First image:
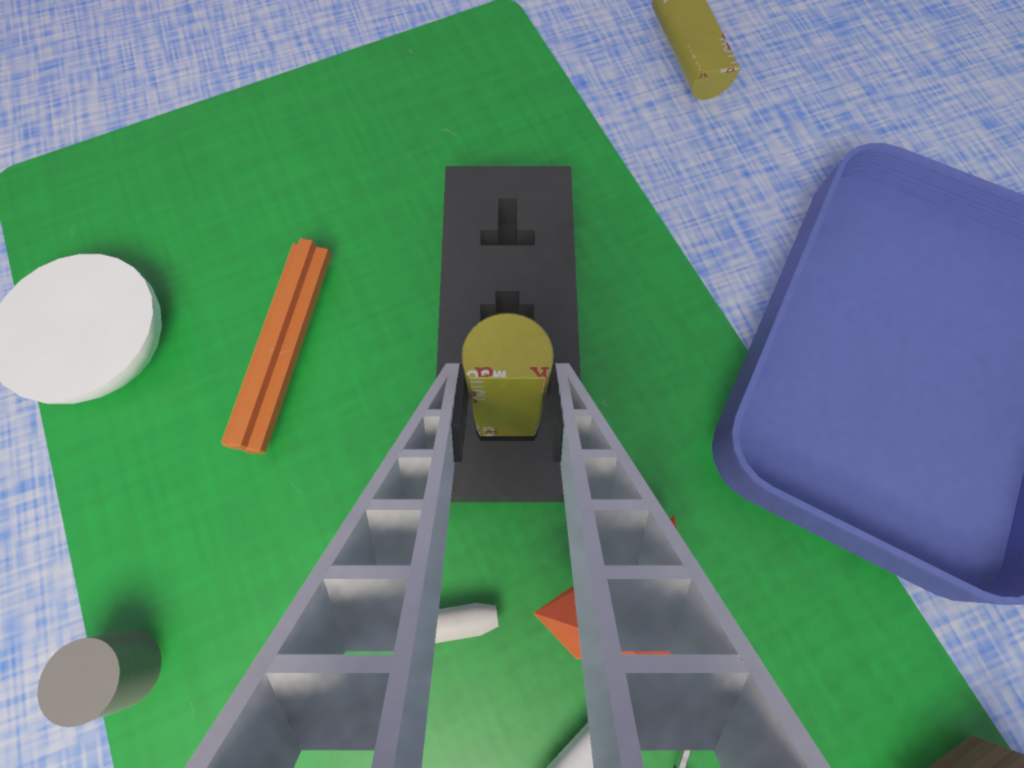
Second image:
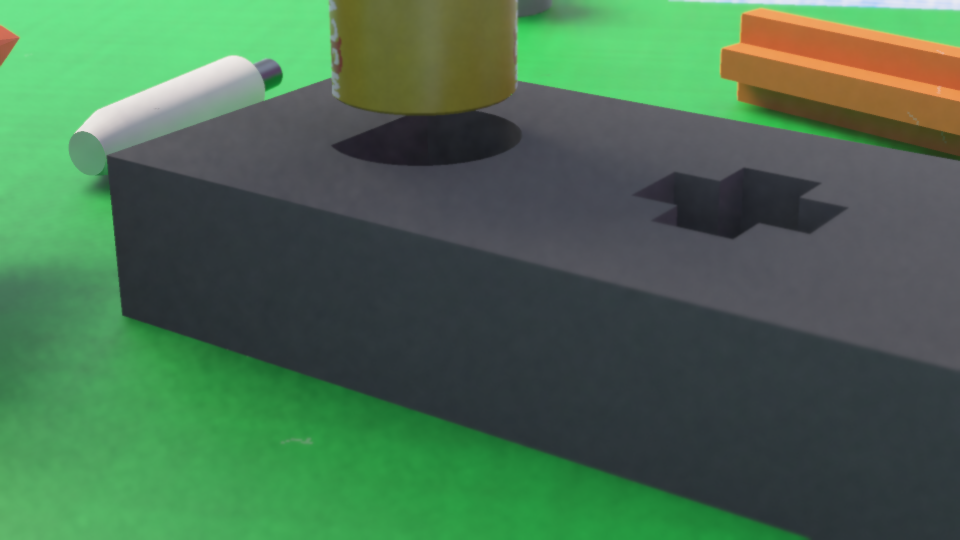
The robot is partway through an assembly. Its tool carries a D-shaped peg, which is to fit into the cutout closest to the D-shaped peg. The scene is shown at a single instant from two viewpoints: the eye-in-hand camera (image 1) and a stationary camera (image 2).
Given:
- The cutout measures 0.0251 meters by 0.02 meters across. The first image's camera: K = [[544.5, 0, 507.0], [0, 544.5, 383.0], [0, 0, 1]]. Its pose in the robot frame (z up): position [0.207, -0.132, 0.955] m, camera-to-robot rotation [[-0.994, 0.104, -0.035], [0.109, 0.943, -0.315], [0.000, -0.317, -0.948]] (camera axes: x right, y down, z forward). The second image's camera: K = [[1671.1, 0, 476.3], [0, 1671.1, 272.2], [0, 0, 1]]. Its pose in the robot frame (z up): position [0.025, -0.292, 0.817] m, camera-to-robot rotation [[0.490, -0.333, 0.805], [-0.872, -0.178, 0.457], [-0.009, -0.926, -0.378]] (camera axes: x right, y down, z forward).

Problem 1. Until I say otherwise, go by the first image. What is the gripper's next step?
It's lined up and straight, so guide it straight in.
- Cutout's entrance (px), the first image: (507, 421)
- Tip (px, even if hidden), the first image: (507, 418)
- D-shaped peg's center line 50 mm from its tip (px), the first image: (507, 372)
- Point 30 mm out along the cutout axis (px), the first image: (507, 399)
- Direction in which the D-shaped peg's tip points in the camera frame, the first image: [0.00, 0.32, 0.95]
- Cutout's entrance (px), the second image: (425, 135)
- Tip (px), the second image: (423, 88)
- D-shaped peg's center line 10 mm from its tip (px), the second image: (421, 12)
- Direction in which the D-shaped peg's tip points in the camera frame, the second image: [0.00, 0.92, 0.38]
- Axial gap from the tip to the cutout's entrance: 6.1 mm
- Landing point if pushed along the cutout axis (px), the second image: (424, 134)
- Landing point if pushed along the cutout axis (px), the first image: (507, 422)
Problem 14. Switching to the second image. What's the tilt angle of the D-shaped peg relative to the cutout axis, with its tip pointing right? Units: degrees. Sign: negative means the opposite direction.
0
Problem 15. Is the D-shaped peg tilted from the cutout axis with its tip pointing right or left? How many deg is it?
0°
